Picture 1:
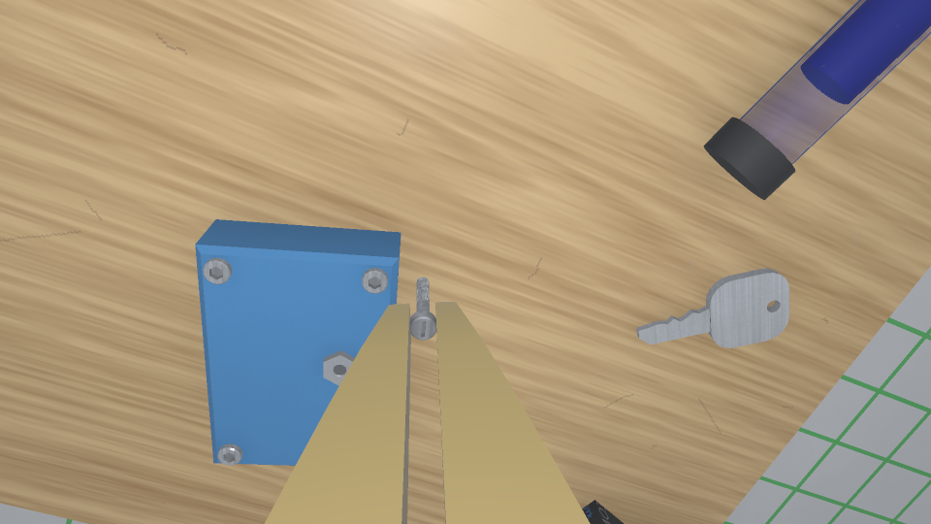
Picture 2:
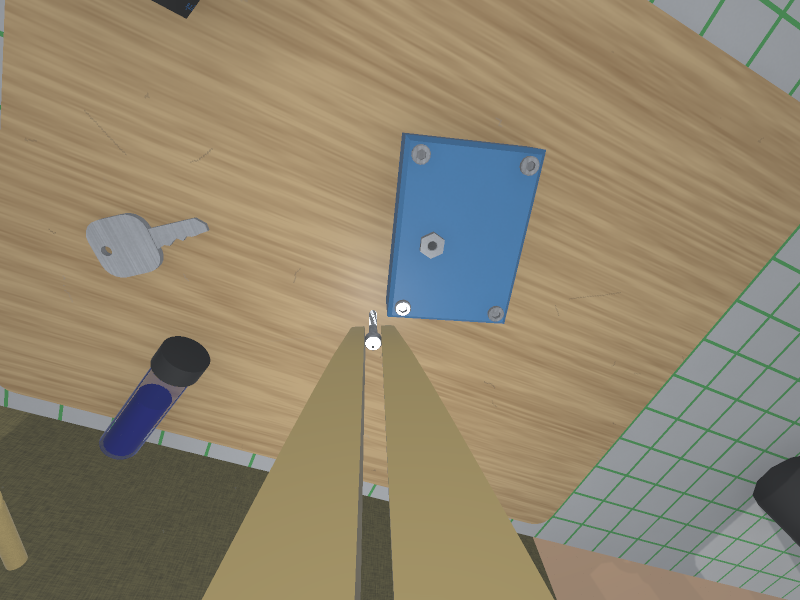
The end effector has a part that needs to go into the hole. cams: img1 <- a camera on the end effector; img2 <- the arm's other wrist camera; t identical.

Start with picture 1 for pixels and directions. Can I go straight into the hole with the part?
Not yet. Shift the part 18.0 mm to the left and 28.8 mm further from the camera. Then push it straight in.

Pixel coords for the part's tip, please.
(422, 282)

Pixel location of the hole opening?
(339, 370)

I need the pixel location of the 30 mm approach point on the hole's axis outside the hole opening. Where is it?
(323, 451)

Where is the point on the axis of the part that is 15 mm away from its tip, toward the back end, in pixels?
(423, 312)

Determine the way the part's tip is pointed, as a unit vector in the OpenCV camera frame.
[-0.07, -0.42, 0.90]

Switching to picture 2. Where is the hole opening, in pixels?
(432, 246)

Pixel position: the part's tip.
(372, 313)

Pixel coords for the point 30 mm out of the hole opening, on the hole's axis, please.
(447, 276)

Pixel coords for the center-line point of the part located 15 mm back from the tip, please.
(373, 333)

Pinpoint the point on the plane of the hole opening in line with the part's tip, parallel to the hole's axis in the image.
(372, 311)

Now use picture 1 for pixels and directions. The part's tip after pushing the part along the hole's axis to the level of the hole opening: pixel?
(422, 279)
